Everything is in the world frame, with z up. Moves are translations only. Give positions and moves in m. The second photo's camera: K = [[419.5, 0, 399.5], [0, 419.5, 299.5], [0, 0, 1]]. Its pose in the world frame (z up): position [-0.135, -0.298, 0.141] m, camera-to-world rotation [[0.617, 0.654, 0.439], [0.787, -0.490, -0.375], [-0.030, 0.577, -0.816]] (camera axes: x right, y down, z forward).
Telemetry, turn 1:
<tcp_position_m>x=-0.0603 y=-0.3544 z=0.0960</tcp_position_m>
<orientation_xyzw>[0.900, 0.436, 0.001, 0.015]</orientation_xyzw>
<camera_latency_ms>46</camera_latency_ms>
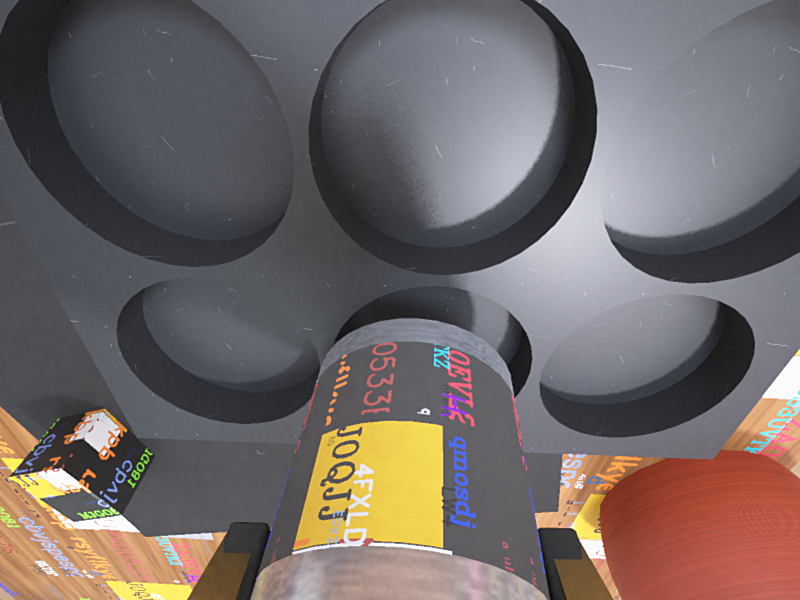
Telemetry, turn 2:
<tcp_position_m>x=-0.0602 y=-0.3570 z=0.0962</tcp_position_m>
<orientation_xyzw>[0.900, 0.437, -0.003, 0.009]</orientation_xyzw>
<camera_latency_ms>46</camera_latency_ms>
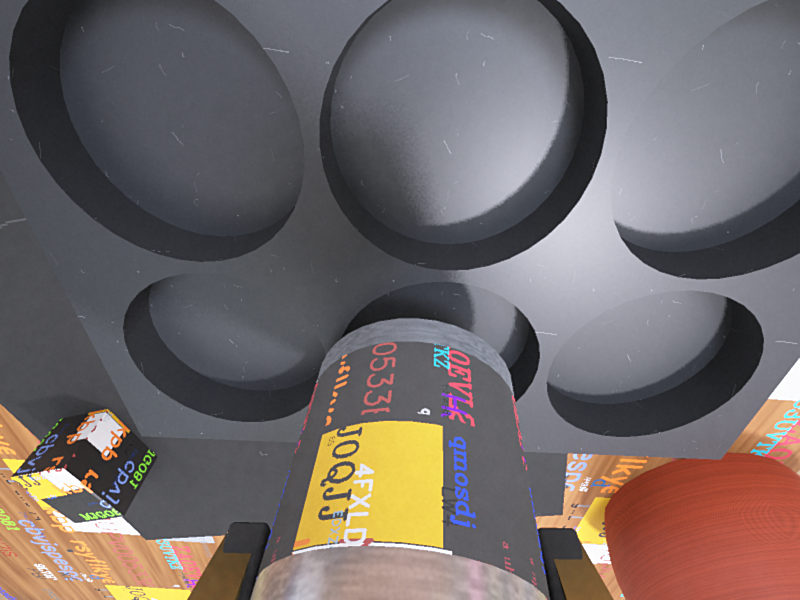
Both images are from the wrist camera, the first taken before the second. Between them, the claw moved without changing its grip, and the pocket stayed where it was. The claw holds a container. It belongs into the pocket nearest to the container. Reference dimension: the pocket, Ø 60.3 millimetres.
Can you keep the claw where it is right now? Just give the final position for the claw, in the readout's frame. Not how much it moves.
x=-0.0602 y=-0.3570 z=0.0962
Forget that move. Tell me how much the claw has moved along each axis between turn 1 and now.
x=0.0001 y=-0.0026 z=0.0002
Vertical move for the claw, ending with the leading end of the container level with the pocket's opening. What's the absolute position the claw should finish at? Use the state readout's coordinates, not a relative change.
x=-0.0602 y=-0.3570 z=0.0907
